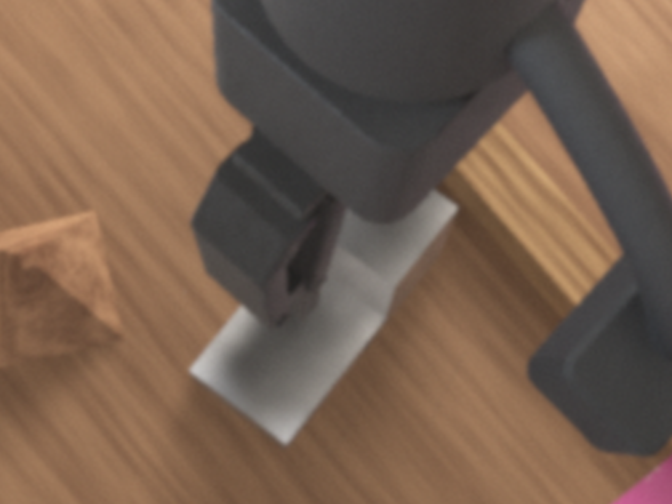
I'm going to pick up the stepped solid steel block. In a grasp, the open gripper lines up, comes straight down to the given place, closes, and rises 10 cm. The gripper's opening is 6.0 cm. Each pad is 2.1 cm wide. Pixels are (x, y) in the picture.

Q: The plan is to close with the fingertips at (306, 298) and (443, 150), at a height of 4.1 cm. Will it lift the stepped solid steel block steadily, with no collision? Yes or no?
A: Yes
